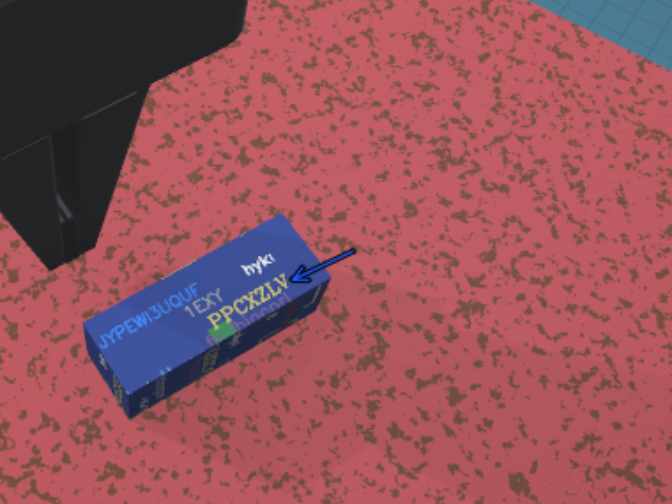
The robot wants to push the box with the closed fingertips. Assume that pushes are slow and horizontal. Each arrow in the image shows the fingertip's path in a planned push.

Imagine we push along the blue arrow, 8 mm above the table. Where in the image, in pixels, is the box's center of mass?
[205, 316]

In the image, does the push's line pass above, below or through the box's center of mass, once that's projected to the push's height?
Through it

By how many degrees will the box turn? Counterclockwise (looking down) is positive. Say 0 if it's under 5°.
0
